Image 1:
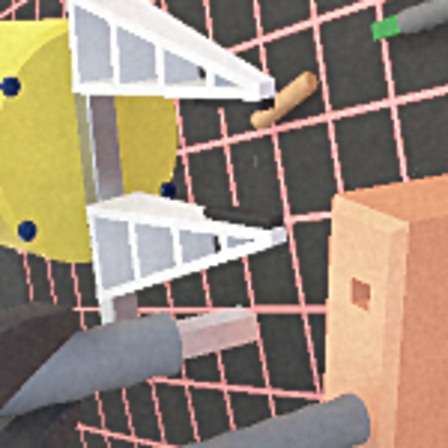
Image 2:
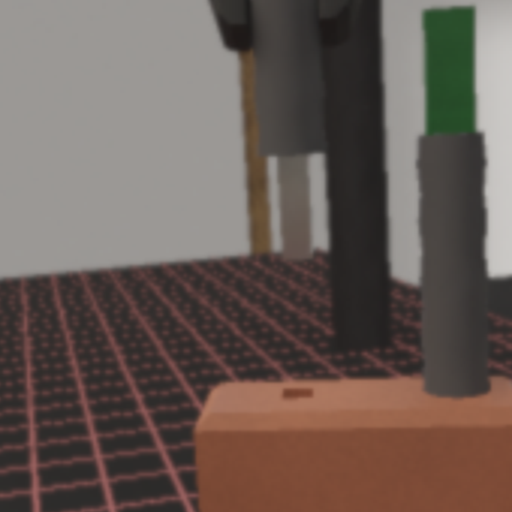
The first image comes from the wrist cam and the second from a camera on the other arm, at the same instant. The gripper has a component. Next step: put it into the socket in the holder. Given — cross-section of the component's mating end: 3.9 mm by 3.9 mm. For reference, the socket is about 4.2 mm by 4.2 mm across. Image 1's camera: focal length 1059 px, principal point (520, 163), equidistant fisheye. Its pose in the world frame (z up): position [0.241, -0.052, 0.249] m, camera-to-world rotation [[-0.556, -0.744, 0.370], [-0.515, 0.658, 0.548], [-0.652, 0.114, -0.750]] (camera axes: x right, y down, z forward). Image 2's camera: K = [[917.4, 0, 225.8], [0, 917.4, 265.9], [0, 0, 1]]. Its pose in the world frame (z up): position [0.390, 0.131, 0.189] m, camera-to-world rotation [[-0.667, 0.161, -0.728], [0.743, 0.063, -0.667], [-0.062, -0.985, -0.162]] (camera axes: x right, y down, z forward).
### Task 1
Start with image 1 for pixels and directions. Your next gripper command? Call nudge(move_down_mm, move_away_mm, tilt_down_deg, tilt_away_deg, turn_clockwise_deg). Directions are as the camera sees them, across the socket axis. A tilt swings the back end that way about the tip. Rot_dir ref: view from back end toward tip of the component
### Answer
nudge(0.0, -2.3, 0, 0, 0)
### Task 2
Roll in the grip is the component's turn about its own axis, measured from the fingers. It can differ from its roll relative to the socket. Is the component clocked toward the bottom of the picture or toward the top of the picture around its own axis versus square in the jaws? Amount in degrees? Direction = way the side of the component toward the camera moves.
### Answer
Unclear from this view: probably between 13° up and 30° down. A closer look or another angle would help.
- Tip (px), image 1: (248, 323)
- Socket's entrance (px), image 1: (360, 294)
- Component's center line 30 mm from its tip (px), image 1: (53, 370)
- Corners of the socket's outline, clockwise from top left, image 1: (351, 276), (370, 285), (368, 312), (350, 303)
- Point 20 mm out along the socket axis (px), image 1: (249, 322)
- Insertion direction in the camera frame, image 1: [0.65, -0.11, 0.75]
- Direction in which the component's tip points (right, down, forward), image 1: [0.65, -0.11, 0.75]
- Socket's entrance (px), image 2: (297, 393)
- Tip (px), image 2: (298, 257)
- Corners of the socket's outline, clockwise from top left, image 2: (282, 389), (313, 388), (313, 397), (281, 398)
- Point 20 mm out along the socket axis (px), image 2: (290, 245)
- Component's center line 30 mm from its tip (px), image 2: (285, 17)
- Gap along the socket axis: 18.7 mm
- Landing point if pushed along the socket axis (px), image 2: (305, 397)
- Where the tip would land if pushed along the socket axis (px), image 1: (351, 296)
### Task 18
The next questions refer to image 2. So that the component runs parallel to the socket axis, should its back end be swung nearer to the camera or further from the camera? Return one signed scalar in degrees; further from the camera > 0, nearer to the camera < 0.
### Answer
0
